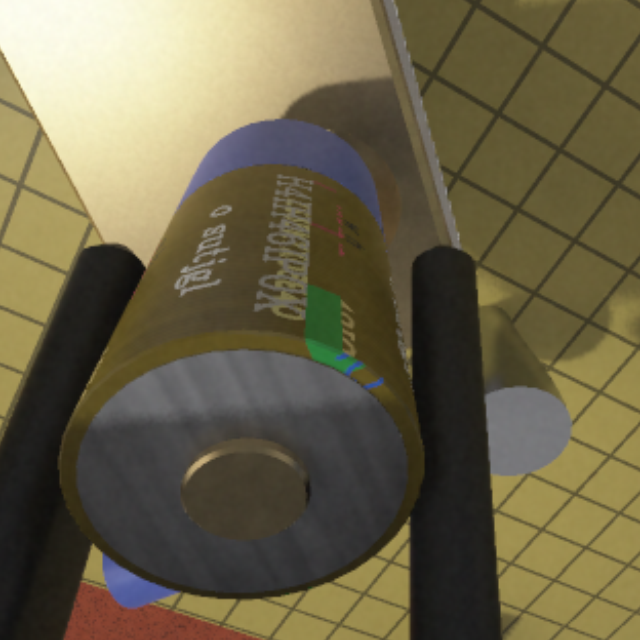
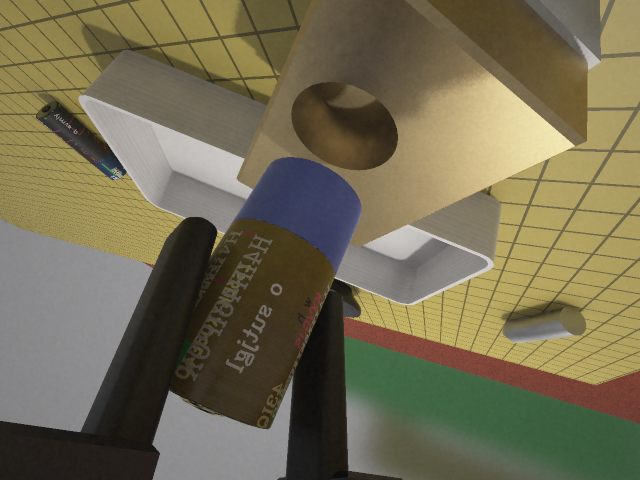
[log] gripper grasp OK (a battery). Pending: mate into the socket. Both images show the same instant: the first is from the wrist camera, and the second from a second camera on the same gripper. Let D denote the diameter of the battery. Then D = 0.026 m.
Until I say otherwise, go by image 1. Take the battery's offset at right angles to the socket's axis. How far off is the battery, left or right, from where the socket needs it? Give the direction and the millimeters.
4.8 mm left
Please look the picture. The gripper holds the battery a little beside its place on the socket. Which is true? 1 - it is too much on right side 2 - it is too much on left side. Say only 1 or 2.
2
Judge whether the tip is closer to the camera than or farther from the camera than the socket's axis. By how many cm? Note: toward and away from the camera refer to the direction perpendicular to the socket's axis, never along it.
0.58 cm closer
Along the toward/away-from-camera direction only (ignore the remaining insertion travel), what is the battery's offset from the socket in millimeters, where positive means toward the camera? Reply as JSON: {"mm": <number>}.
{"mm": 5.8}
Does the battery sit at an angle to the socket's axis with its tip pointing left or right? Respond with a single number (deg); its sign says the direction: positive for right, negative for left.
-3.8
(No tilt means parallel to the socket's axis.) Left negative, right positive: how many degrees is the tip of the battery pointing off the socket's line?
-3.8°
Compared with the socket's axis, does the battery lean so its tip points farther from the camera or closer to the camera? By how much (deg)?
1.2° farther
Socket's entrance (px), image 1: (318, 208)
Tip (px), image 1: (285, 208)
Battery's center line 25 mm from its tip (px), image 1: (272, 301)
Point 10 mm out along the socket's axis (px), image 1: (313, 234)
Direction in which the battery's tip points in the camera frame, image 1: [-0.11, -0.42, 0.90]
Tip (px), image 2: (313, 195)
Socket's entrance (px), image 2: (342, 132)
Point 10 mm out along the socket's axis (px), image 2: (329, 162)
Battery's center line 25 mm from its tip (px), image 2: (267, 281)
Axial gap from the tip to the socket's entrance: 1.56 cm
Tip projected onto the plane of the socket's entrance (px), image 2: (333, 149)
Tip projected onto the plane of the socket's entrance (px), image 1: (297, 169)
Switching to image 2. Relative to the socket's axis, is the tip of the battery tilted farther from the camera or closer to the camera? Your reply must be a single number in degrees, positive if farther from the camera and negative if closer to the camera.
1.8
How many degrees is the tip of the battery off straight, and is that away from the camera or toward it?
1.8°, away from the camera
